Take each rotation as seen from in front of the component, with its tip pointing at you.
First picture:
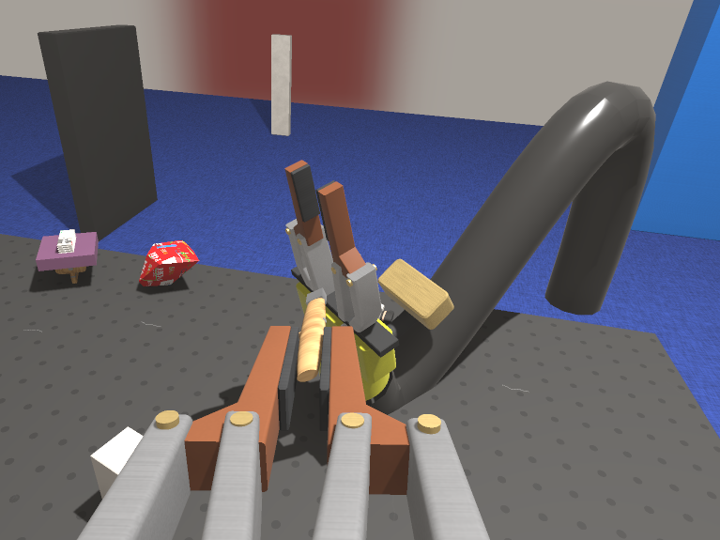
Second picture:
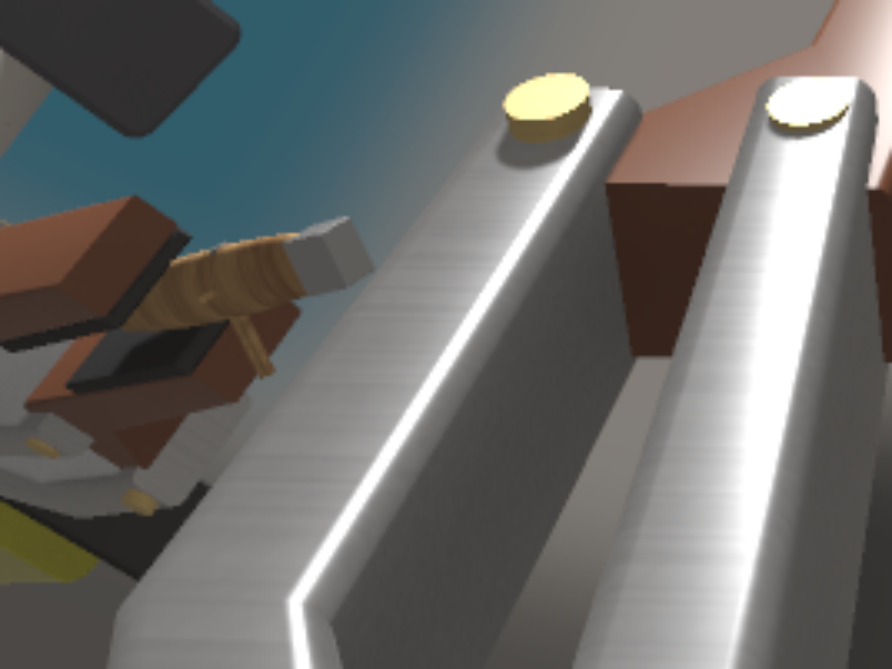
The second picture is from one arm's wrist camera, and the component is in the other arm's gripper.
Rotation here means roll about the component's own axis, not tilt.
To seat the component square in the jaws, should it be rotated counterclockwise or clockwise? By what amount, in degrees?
counterclockwise, 25°

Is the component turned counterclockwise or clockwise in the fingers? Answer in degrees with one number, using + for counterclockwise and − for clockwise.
-25
